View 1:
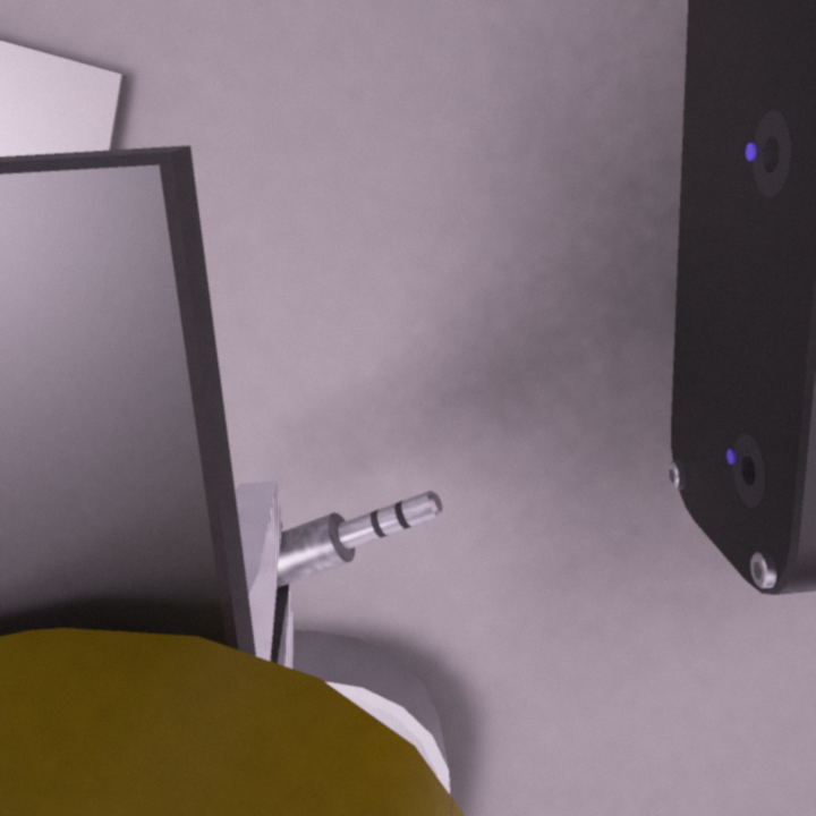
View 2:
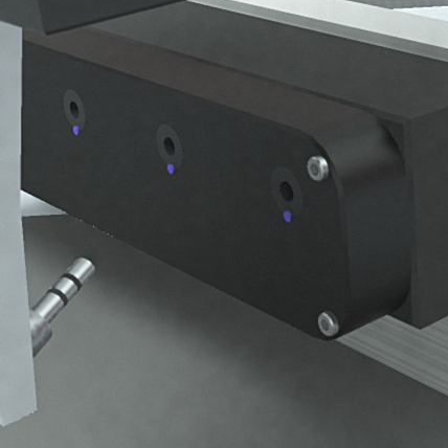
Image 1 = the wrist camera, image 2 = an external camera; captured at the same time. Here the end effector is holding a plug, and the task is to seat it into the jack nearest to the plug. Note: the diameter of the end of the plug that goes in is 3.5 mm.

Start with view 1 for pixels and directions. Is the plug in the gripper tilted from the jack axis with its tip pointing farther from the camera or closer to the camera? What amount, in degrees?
25 degrees closer

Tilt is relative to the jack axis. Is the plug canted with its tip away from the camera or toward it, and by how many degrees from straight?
Tip toward the camera, 25°

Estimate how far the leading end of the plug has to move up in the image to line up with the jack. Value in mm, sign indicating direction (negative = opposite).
0.5

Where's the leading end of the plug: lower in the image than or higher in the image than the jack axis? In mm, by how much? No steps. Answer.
0.5 mm lower

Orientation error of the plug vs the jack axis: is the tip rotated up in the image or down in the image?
up

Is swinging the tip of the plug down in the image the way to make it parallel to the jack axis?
yes
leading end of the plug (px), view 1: (438, 502)
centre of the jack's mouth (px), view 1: (748, 470)
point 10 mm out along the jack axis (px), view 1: (671, 477)
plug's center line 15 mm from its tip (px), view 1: (335, 539)
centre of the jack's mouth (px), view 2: (286, 191)
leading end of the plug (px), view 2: (87, 264)
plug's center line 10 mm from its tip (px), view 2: (48, 307)
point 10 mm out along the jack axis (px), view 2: (241, 207)
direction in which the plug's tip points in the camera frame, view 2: [0.31, -0.51, 0.80]
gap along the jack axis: 39.7 mm
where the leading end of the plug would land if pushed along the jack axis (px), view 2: (289, 193)
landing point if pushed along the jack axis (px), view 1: (747, 474)

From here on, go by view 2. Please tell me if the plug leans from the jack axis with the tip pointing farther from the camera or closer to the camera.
farther

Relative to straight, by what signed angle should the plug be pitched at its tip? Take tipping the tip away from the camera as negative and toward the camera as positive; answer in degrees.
+15°
